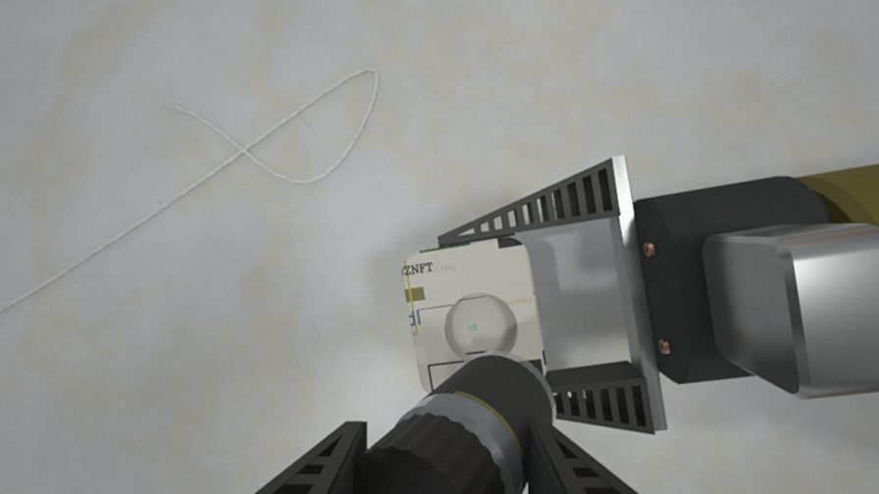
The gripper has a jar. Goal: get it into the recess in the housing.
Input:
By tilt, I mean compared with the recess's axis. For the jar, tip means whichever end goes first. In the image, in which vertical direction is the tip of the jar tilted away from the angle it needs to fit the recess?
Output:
Up

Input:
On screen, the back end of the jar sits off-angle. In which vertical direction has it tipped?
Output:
Down

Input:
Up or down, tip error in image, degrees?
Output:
Up 3°

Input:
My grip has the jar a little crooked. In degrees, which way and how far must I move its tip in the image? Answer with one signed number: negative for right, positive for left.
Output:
20°

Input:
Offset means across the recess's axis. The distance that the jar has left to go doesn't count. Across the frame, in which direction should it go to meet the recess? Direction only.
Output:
left

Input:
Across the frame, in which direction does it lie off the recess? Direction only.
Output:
right

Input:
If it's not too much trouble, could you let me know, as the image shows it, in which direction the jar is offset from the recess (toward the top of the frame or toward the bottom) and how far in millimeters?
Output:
Toward the bottom of the frame, 6 mm

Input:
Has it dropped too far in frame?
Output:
Yes

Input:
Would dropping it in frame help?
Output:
No
